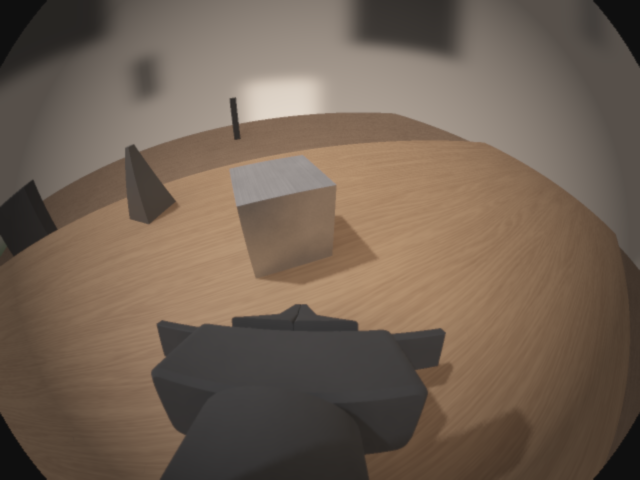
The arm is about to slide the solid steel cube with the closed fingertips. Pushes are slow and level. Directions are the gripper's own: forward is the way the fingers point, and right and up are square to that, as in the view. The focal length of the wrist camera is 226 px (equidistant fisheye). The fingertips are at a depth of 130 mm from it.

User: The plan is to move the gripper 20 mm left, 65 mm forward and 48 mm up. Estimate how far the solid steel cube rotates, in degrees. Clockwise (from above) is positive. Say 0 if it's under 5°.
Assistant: 0

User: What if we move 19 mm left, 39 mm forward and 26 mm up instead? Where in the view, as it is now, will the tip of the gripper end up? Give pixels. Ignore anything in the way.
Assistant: (279, 261)

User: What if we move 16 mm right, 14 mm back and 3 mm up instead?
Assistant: (329, 320)
